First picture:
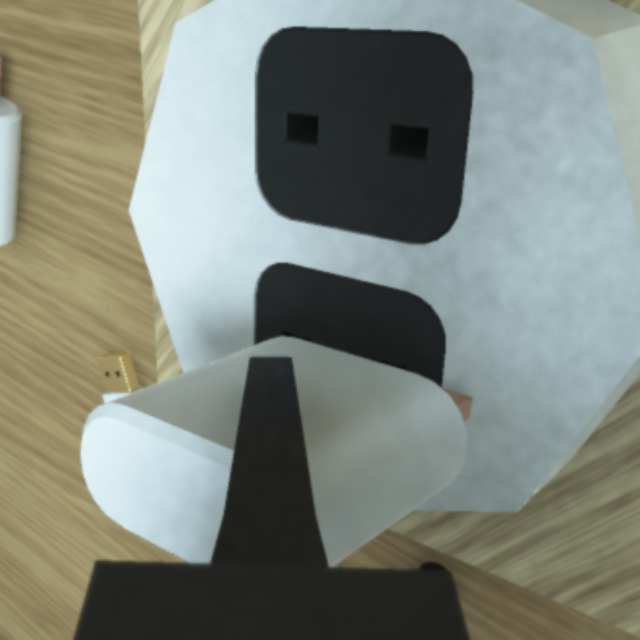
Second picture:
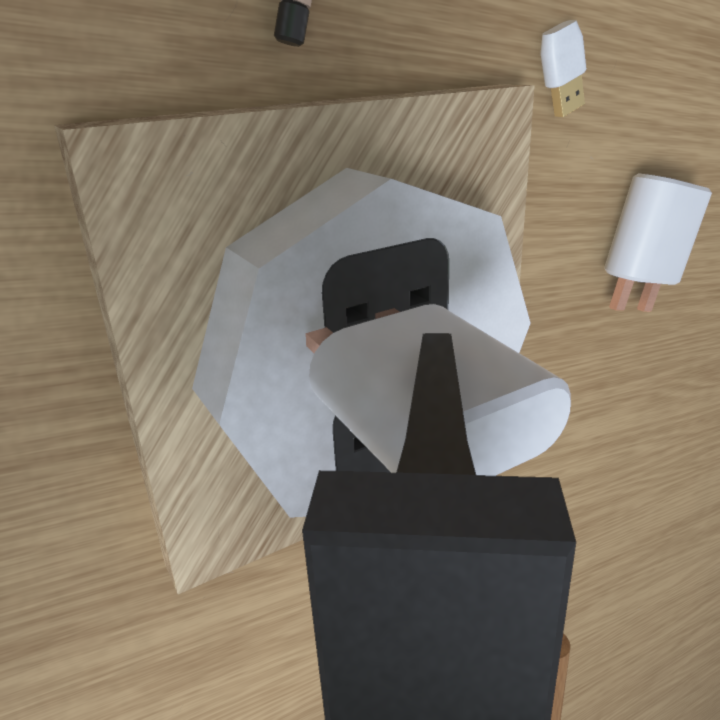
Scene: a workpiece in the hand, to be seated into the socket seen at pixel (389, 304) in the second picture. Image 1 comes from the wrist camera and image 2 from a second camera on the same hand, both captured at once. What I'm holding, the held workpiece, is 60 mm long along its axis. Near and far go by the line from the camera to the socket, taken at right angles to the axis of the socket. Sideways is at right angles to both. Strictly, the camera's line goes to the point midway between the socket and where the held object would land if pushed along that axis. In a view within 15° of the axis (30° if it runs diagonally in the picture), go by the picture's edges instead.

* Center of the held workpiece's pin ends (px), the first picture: (400, 384)
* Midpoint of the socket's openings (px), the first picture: (340, 360)
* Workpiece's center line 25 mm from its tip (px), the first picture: (321, 425)
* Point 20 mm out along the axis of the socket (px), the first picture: (279, 395)
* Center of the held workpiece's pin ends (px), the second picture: (350, 325)
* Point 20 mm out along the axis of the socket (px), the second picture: (431, 326)
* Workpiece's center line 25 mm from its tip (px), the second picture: (402, 366)
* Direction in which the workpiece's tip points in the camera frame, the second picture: [-0.52, -0.44, 0.74]
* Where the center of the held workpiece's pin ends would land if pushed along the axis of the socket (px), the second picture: (343, 321)
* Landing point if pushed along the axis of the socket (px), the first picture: (412, 376)
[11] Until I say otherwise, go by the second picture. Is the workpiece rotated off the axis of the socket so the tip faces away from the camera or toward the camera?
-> Toward
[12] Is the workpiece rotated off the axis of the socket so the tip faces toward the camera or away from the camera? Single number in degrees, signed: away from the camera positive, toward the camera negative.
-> -3
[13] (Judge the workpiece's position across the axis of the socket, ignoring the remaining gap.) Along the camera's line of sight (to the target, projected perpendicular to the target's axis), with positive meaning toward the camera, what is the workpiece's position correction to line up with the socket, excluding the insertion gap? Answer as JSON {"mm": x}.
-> {"mm": -11.5}
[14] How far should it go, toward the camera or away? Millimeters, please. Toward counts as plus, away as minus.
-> -11.5 mm
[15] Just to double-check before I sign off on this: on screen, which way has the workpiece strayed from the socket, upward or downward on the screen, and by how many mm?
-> Downward, 10.8 mm
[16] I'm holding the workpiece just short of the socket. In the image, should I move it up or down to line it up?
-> up
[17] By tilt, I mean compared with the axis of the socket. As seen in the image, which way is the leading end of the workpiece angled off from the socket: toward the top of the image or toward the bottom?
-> top
